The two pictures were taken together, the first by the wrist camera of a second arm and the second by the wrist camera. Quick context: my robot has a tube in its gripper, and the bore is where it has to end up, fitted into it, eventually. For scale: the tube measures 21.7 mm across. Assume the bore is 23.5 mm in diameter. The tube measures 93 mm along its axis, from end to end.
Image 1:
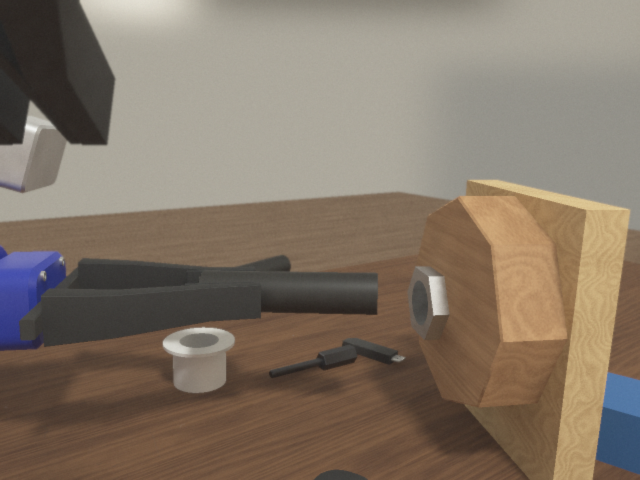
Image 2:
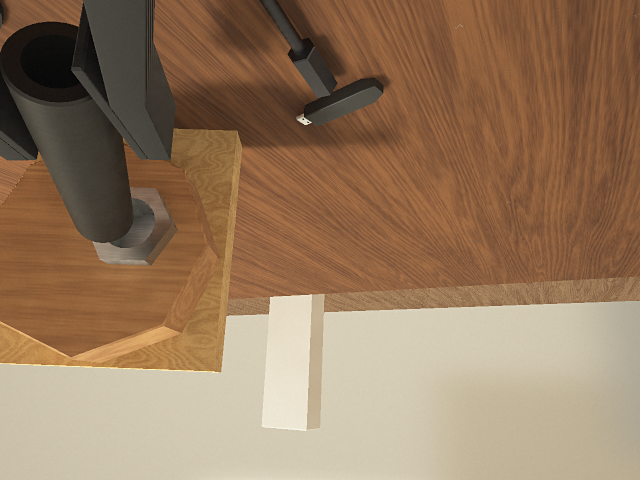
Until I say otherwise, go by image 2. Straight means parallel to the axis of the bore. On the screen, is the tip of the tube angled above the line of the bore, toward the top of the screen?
No

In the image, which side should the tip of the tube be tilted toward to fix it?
Right

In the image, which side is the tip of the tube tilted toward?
Left

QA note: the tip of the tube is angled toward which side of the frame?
Left

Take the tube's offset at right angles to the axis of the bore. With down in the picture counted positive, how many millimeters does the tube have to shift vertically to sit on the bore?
-6 mm

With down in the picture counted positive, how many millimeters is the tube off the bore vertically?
6 mm
